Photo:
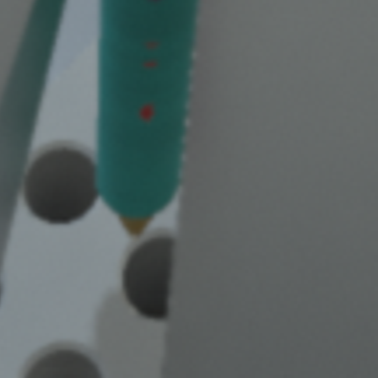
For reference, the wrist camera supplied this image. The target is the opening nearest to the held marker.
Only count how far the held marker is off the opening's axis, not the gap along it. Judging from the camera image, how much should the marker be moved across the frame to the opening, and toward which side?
4 mm toward the right
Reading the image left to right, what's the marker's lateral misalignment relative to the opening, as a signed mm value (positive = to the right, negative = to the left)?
-4 mm
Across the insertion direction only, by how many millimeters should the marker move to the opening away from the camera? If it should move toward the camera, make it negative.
-2 mm
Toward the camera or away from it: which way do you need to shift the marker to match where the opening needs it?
Toward
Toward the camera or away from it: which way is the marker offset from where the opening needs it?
Away
